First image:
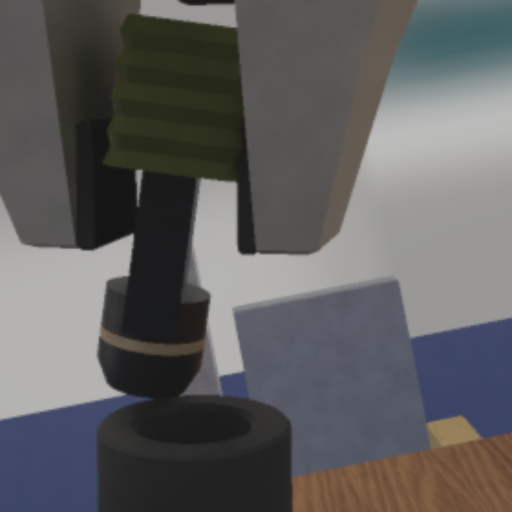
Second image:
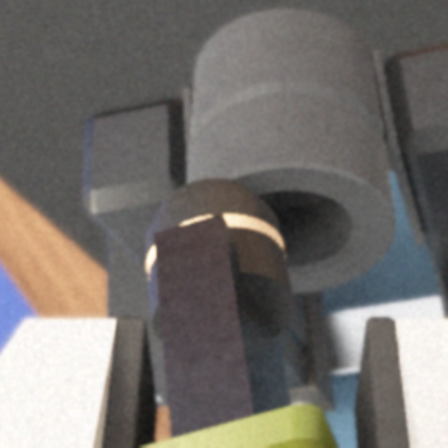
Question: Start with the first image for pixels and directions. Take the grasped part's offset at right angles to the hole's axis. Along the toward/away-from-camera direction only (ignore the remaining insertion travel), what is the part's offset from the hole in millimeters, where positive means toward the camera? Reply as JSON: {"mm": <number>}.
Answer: {"mm": -8.4}
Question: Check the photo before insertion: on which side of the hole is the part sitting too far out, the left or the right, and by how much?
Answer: The left, 5.3 mm
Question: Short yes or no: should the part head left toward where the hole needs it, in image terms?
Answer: No
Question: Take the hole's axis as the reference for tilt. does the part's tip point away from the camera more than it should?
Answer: yes
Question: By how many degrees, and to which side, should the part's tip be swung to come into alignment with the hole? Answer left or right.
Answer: 8 degrees, right
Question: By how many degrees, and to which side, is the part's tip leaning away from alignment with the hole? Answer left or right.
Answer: 8 degrees, left
